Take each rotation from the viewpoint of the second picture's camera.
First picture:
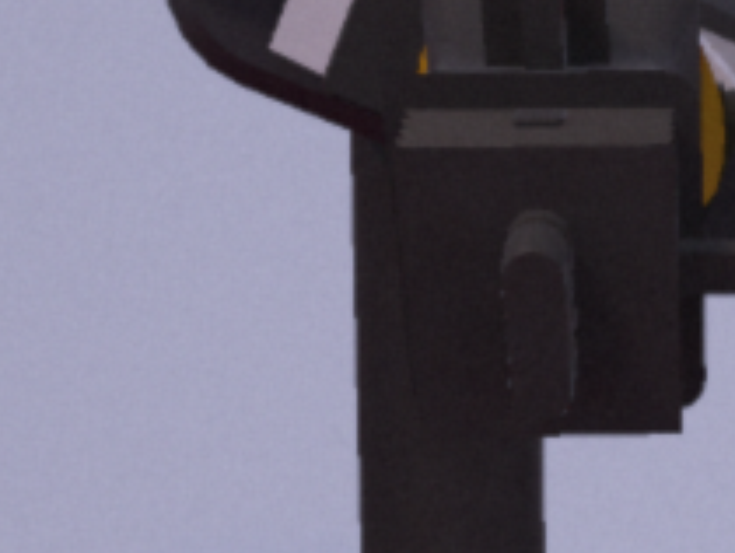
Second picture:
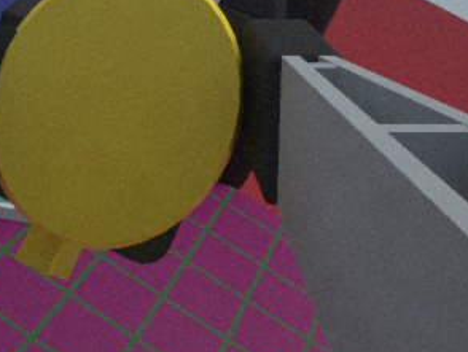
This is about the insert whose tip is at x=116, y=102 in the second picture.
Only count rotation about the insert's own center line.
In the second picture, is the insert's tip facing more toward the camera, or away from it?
Away
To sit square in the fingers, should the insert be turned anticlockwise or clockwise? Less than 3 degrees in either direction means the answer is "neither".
Anticlockwise
